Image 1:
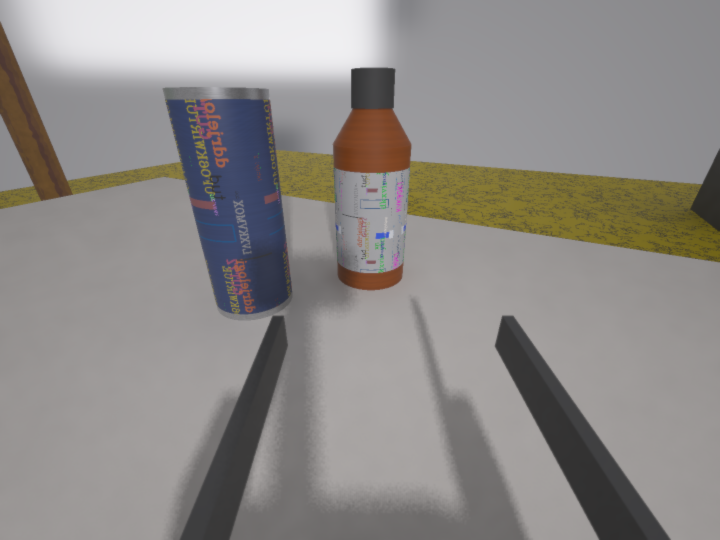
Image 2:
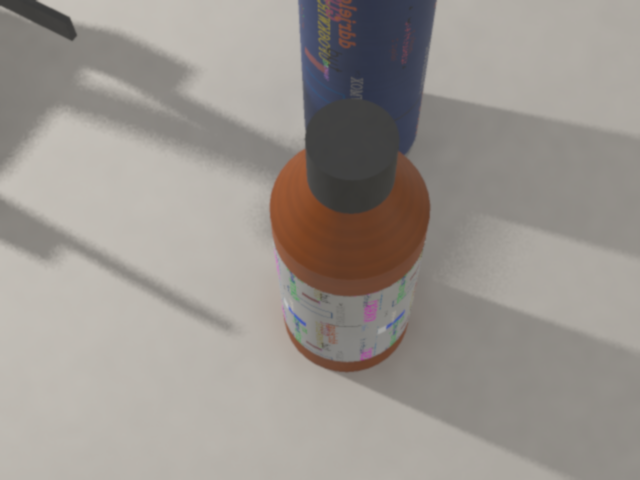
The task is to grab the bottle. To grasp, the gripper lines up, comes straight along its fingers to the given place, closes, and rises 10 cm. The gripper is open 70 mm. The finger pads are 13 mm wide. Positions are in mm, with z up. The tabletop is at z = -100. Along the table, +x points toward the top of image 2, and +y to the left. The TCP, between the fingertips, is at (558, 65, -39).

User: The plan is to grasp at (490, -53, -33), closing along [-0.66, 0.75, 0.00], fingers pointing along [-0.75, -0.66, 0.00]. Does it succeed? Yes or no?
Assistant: No
